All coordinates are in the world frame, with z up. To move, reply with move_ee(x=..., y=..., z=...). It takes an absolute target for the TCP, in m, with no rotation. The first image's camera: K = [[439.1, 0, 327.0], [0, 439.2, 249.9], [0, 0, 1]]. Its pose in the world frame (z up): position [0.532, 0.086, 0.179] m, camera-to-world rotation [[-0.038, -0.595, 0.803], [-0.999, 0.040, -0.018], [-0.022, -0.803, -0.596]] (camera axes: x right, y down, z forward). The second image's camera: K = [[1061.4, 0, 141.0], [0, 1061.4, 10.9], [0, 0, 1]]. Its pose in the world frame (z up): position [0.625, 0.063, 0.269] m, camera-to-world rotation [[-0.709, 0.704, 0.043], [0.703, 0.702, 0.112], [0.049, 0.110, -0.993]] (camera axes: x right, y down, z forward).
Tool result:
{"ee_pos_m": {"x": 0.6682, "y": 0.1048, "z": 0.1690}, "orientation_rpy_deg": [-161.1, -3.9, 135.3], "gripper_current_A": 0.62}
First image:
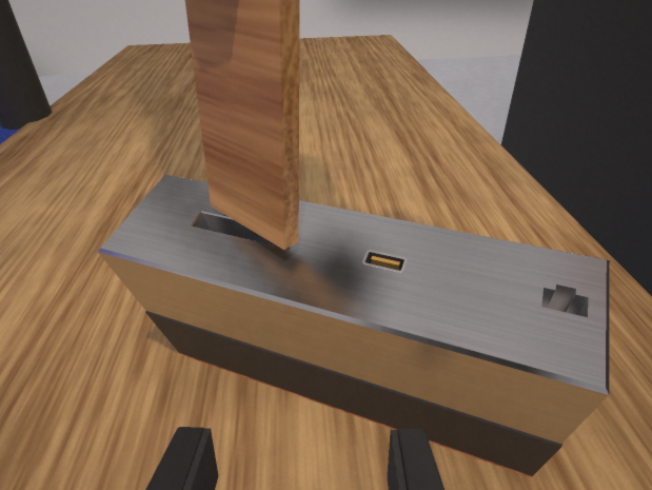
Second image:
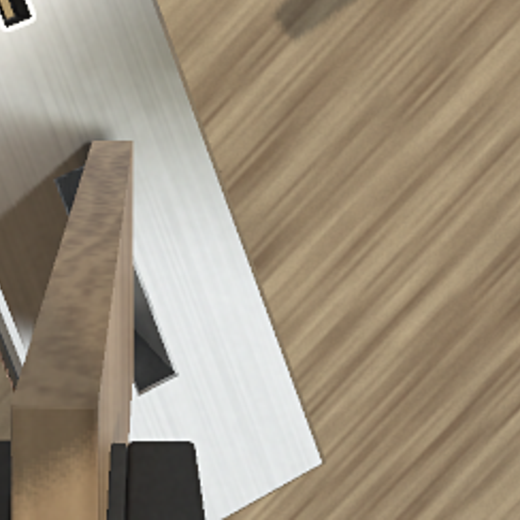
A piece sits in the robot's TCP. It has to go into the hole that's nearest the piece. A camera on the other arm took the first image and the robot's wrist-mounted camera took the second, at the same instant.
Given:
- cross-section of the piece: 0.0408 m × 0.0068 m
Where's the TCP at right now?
{"x": 0.6682, "y": 0.1048, "z": 0.1690}
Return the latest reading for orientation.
[-161.1, -3.9, 135.3]
